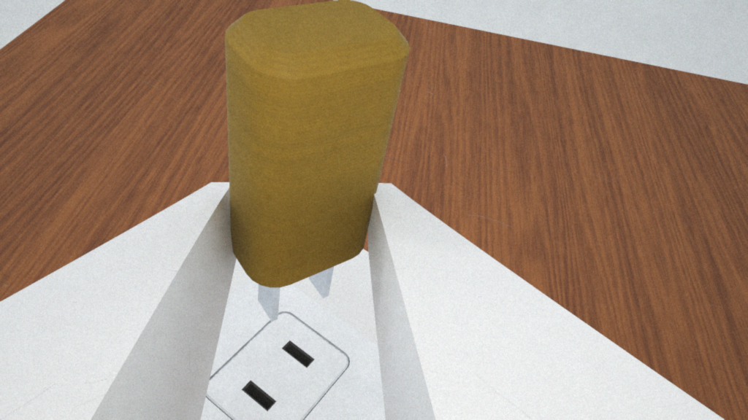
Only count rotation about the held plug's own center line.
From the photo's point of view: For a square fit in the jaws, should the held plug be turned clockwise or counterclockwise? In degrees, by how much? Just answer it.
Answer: clockwise, 32°
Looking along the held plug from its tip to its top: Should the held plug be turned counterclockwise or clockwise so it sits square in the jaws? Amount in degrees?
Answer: counterclockwise, 32°
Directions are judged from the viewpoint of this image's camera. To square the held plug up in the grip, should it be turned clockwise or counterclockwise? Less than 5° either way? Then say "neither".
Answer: clockwise
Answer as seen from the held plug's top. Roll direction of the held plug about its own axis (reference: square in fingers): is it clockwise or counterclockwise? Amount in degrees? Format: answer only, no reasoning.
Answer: counterclockwise, 32°
